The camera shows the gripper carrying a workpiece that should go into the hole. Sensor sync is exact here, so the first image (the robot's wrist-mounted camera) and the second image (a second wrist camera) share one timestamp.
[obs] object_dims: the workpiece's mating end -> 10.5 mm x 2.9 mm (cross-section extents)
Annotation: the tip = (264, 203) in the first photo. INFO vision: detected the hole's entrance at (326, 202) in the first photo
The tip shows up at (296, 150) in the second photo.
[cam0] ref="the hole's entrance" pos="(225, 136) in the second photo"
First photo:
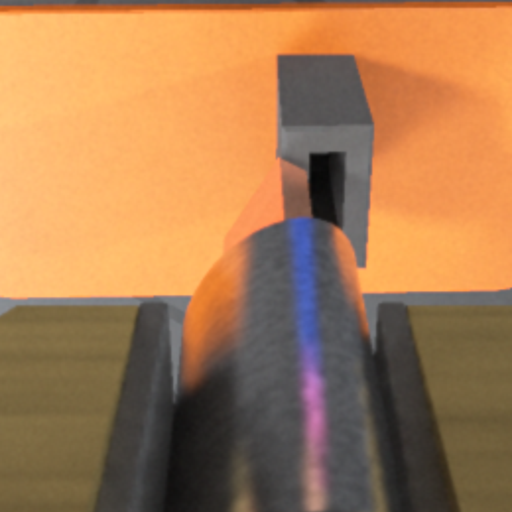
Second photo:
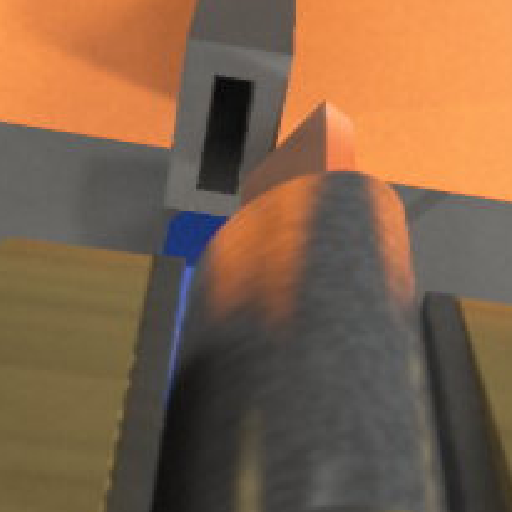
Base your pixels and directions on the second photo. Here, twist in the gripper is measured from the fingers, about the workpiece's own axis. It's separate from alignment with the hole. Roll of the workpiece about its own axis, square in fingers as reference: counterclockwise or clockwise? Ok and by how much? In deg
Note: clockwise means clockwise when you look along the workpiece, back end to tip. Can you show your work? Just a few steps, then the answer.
Across its tip, its midline runs from (284, 140) to (309, 159)
Square in the fingers, that would run from (280, 147) to (313, 152)
So it's rolled about 31° clockwise
Final answer: clockwise, 31°
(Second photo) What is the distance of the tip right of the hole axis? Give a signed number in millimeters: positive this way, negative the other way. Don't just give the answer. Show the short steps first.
Tip at (296, 150), hole at (225, 136)
Gap along the axis ≈ 0.2 mm
Pushed straight in, it lands at (296, 149)
Its miss has a component of 72.0 px right
Scale that way ≈ 12.14 px/mm
Offset = 72.0 / 12.14 = 5.9 mm
Final answer: 5.9
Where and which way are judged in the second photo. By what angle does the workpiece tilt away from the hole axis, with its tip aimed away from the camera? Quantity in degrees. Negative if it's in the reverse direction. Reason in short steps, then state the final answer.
If it were straight, the workpiece would be seen about 32° from end-on
It's seen about 31° from end-on
Its back end leans 32 - 31 = 1° closer to the camera, so its tip points farther from the camera
Final answer: 1
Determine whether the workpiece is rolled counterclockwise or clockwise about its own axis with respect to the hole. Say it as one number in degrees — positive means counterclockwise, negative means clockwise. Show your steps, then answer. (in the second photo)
Across its tip, its midline runs from (284, 140) to (309, 159)
Matched to the hole, that would run from (280, 147) to (313, 152)
So it's rolled about 31° clockwise
Final answer: -31
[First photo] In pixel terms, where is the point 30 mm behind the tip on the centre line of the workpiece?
(272, 459)
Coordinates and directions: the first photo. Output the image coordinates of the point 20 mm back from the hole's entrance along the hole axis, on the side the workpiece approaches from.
(348, 347)
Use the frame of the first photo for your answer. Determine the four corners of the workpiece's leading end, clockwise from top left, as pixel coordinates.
(278, 157), (303, 170), (250, 247), (225, 235)
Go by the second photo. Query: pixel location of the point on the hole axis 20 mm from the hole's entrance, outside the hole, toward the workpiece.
(200, 298)
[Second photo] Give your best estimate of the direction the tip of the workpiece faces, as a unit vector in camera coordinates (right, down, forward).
[0.03, -0.42, 0.91]
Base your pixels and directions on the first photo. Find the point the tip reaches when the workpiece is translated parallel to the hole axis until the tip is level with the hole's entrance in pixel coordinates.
(264, 202)
